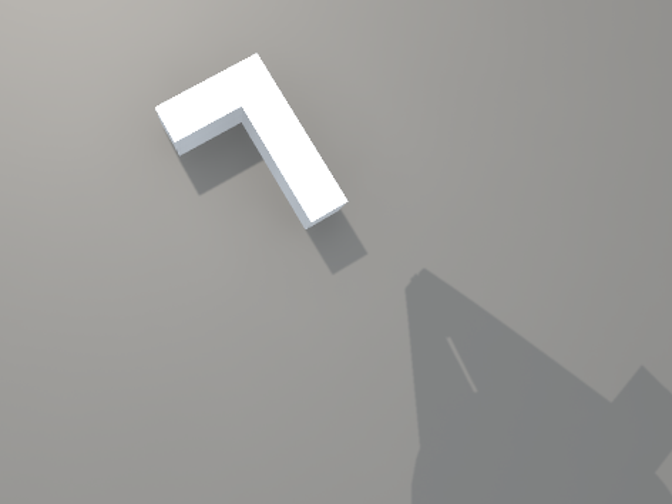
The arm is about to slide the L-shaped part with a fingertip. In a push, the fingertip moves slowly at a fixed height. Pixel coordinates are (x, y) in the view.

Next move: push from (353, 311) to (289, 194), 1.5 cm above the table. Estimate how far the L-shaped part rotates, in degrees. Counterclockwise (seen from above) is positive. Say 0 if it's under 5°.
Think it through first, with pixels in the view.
In the view, it goes mostly up.
The center of mass is at (256, 134).
The push's line passes through the center of mass.
Pushing up, through the center of mass, slides it with almost no turn.
Answer: 0
